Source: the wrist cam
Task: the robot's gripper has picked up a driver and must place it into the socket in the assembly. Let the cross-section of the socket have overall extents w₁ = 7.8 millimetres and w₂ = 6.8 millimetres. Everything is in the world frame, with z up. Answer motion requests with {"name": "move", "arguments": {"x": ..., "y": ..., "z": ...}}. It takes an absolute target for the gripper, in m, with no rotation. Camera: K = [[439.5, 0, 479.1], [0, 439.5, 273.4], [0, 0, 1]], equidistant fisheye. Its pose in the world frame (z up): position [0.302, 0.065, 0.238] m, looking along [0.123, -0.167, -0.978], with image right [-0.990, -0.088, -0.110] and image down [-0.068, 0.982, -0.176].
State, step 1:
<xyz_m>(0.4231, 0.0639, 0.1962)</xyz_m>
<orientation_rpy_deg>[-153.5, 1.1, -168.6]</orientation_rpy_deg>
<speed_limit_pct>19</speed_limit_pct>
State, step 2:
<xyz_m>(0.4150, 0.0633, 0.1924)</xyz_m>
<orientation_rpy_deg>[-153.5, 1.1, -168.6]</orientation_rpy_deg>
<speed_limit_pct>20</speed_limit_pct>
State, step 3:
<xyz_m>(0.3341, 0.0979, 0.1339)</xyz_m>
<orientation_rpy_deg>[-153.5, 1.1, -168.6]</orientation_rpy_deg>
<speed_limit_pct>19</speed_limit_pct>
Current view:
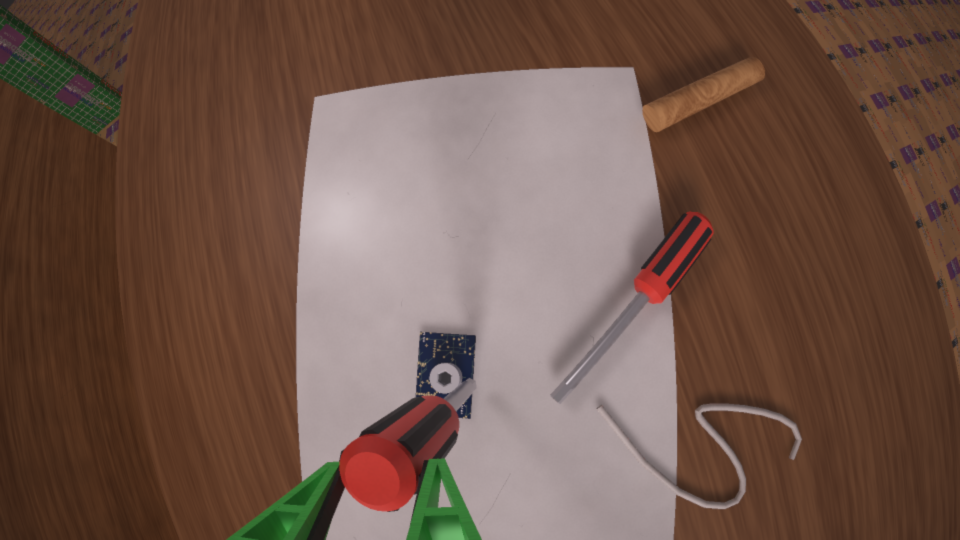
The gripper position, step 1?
(0.4231, 0.0639, 0.1962)

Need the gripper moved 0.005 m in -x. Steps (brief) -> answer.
Now at (0.3341, 0.0979, 0.1339)
Move by (-0.0050, 0.0000, 0.0000)
x: 0.3341 - 0.0050 = 0.3291
y: 0.0979 + 0.0000 = 0.0979
z: 0.1339 + 0.0000 = 0.1339
So: {"name": "move", "arguments": {"x": 0.3291, "y": 0.0979, "z": 0.1339}}

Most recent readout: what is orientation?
[-153.5, 1.1, -168.6]

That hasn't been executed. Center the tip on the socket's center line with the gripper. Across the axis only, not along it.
{"name": "move", "arguments": {"x": 0.3482, "y": 0.0963, "z": 0.1339}}
